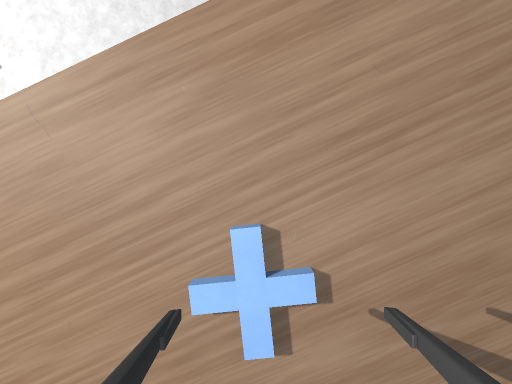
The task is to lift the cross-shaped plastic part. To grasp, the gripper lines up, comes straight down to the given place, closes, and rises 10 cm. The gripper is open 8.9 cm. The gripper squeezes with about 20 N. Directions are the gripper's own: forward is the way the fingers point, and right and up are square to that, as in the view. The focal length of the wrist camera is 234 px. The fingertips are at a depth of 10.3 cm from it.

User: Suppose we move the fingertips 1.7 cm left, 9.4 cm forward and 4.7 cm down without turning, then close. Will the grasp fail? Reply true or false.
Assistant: true

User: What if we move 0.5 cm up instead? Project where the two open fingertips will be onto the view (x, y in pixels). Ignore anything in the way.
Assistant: (181, 303) and (383, 301)

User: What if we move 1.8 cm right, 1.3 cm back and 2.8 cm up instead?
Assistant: (216, 261) and (452, 258)

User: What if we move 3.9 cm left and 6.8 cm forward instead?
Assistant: (158, 261) and (279, 260)
